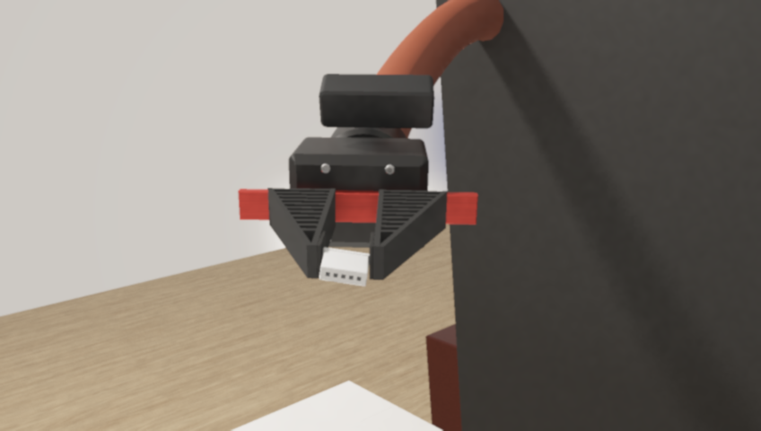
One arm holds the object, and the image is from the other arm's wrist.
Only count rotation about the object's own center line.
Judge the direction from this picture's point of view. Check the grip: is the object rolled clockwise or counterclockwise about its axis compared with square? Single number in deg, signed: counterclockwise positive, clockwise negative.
-8
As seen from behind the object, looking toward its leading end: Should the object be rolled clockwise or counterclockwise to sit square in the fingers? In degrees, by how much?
8 deg clockwise
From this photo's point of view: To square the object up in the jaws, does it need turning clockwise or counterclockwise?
counterclockwise
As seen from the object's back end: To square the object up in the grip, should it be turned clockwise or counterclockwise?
clockwise
